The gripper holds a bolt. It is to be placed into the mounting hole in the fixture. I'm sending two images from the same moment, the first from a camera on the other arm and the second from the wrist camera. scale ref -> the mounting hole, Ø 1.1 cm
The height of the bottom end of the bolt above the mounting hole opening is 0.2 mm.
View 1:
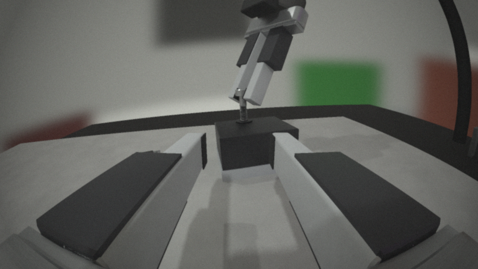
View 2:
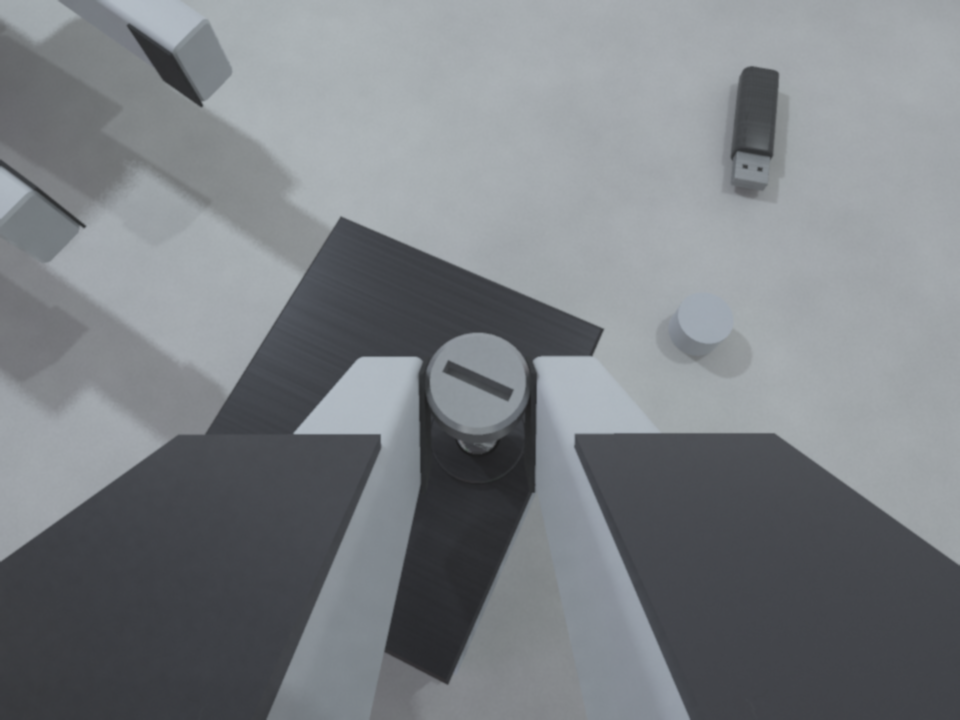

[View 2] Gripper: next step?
It's lined up and straight, so push it straight in.
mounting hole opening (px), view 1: [243, 120]
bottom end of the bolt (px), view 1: [243, 120]
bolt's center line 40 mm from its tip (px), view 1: [242, 90]
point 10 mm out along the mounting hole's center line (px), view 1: [243, 113]
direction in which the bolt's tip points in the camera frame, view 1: [0.06, 0.96, 0.28]
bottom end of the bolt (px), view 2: [477, 434]
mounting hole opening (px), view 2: [477, 434]
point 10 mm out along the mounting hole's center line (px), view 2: [477, 424]
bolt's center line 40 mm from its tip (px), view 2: [477, 384]
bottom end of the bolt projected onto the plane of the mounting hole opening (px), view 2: [477, 434]
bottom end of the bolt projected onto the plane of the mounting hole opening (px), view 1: [243, 120]
